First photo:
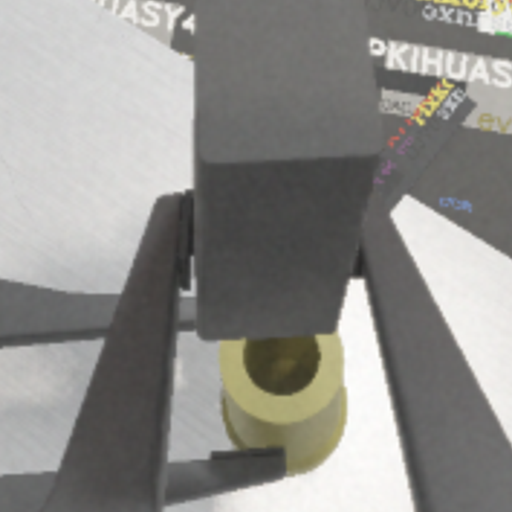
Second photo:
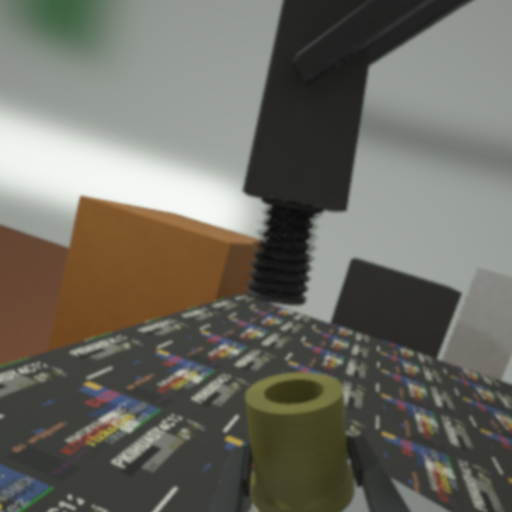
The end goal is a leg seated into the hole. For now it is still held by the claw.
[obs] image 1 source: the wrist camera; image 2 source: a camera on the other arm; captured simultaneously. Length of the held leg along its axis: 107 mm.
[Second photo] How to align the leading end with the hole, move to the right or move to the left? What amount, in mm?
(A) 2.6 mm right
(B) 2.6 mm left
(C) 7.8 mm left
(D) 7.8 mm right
A
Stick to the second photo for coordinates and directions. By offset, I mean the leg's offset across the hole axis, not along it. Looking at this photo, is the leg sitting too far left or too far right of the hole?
It's sitting too far left.
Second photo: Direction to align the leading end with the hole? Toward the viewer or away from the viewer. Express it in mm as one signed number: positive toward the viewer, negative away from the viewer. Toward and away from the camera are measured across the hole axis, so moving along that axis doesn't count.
-3.2
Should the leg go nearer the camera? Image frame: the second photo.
No
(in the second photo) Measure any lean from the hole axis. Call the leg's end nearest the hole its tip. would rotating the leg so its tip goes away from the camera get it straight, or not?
yes
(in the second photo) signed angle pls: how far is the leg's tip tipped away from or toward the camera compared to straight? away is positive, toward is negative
-2°
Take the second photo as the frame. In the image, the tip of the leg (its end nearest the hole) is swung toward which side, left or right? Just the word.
left
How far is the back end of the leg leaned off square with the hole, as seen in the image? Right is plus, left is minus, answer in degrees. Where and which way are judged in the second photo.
16°
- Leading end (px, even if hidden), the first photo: (260, 287)
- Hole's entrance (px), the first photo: (281, 354)
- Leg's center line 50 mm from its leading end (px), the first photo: (267, 225)
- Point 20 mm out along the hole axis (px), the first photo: (279, 314)
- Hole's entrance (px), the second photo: (294, 391)
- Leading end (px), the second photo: (275, 298)
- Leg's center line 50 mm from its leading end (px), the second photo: (314, 86)
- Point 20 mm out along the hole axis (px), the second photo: (287, 320)
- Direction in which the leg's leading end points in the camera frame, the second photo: [-0.18, 0.96, 0.20]
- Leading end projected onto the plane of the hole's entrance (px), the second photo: (284, 396)
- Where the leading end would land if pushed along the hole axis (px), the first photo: (265, 343)
